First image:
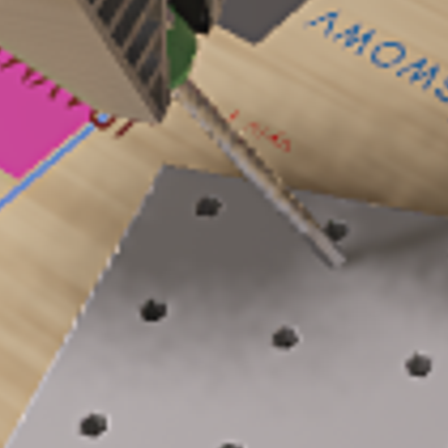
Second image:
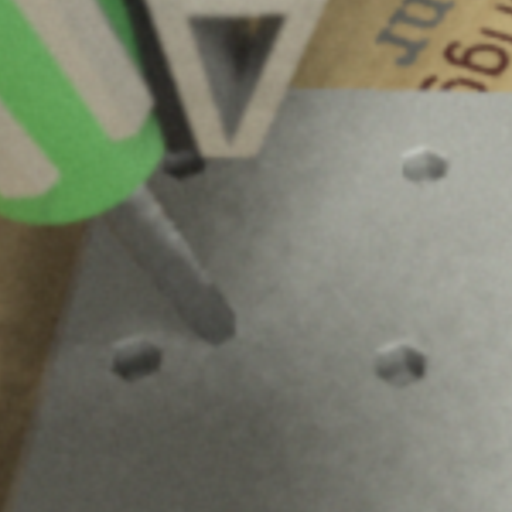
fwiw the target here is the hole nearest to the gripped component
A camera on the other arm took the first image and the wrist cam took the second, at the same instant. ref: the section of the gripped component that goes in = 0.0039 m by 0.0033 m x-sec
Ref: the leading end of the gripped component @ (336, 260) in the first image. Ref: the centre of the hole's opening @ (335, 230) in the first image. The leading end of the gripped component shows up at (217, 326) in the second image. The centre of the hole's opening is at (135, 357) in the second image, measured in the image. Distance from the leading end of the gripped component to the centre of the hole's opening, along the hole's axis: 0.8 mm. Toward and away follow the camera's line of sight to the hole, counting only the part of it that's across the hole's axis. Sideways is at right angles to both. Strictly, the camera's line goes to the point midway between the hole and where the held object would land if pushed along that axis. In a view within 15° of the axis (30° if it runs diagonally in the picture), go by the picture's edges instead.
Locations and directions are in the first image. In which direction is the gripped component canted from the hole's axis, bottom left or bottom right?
right
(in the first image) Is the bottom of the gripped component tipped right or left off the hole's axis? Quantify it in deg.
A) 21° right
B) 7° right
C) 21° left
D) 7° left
A
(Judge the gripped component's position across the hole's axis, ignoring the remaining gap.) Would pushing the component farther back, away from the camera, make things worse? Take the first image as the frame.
No
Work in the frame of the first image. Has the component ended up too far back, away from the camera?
No
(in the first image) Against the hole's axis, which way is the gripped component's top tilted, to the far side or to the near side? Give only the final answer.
far side
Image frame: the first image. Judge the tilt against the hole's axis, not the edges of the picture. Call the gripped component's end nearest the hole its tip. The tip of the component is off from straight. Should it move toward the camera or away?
away
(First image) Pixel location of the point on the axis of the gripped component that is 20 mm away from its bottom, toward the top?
(273, 189)
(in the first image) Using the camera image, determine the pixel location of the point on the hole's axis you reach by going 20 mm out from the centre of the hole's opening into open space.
(316, 157)
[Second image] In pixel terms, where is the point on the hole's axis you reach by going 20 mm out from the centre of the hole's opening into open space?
(84, 208)
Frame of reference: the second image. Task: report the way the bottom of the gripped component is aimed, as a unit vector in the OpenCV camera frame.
[-0.05, 0.28, 0.96]
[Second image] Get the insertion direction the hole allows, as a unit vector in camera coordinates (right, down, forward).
[-0.02, 0.63, 0.77]
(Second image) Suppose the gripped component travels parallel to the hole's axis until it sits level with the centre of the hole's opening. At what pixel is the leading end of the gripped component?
(218, 332)
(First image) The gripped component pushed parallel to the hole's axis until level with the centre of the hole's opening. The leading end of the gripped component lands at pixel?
(337, 263)
